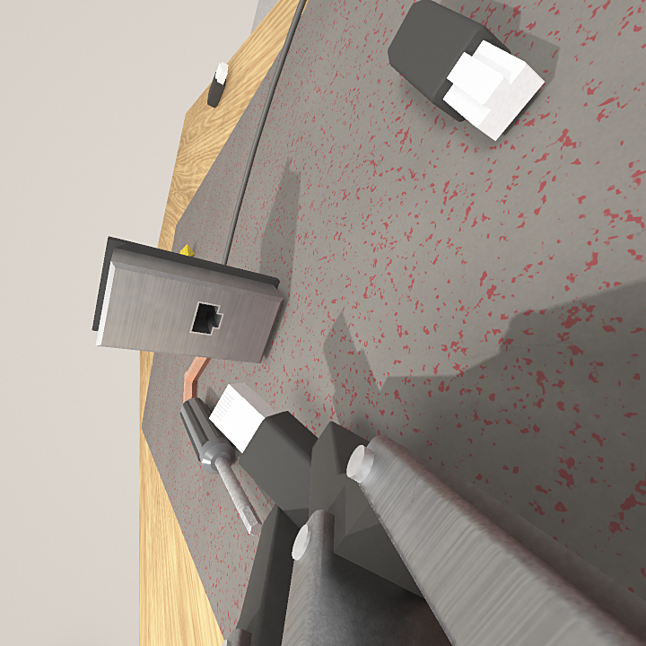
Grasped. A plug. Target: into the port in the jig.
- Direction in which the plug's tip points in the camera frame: [-0.75, -0.54, 0.39]
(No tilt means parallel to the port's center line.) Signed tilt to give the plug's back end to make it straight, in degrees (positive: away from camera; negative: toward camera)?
-21°
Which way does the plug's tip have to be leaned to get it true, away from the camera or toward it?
Away
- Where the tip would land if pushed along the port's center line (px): (204, 322)
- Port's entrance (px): (205, 318)
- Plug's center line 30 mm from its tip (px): (304, 475)
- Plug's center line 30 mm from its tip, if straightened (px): (252, 487)
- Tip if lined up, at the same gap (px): (228, 395)
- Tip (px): (226, 399)
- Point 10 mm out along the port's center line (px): (208, 330)
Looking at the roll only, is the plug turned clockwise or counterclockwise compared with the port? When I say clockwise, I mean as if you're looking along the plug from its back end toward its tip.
Clockwise
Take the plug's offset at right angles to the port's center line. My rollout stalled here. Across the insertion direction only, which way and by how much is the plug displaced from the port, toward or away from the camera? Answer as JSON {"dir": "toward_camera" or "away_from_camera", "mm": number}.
{"dir": "away_from_camera", "mm": 1.2}
